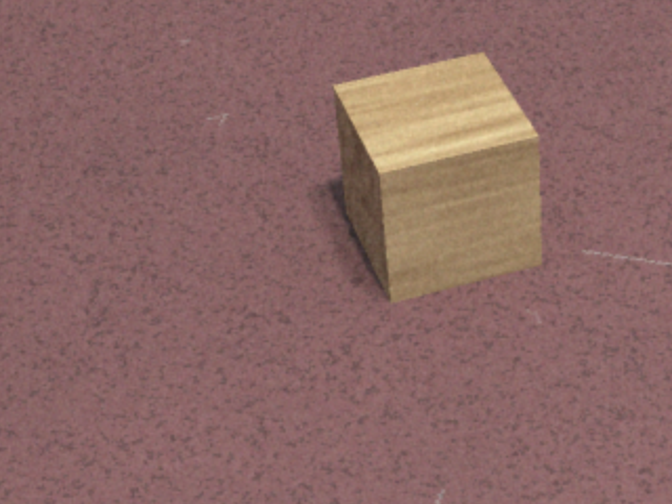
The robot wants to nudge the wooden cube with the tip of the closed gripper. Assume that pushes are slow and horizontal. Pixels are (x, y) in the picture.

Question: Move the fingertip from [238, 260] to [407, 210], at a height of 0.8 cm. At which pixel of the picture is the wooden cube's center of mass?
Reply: [438, 175]

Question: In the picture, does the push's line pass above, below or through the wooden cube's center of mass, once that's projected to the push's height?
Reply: Through it

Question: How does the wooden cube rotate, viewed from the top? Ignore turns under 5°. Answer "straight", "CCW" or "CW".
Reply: straight
